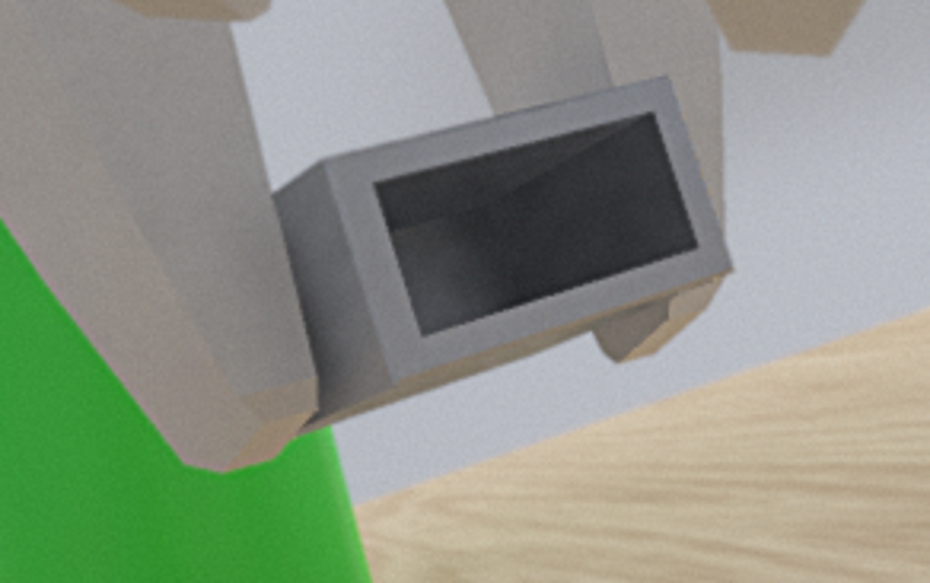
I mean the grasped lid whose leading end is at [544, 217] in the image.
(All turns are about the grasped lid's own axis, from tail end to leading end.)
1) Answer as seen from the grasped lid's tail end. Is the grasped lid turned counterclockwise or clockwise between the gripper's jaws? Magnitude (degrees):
4° clockwise
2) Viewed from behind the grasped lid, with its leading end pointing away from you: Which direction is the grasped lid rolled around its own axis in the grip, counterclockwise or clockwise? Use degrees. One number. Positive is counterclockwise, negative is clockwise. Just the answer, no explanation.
-4
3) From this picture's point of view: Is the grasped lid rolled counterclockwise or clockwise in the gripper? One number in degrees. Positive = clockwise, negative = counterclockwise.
-4
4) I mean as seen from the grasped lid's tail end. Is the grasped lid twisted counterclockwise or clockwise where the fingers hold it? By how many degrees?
4° clockwise
